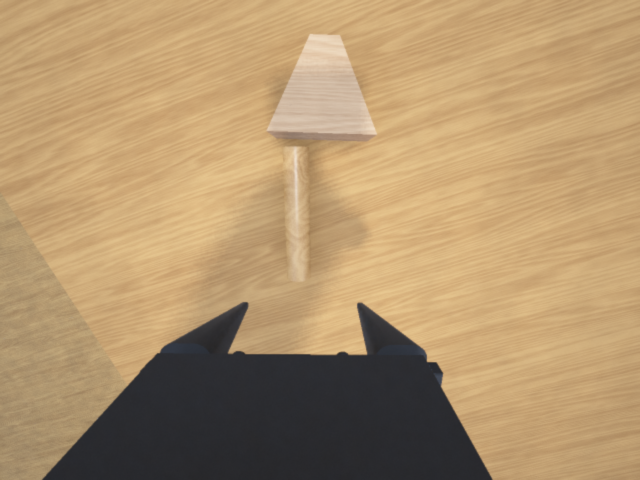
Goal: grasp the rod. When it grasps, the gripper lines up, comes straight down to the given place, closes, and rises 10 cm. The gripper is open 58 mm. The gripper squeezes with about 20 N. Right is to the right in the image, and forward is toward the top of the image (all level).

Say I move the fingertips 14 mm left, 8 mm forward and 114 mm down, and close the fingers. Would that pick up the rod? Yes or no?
Yes

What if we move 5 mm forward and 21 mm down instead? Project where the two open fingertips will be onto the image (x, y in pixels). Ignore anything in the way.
(257, 279) and (352, 280)

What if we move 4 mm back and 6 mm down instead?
(252, 306) and (356, 306)
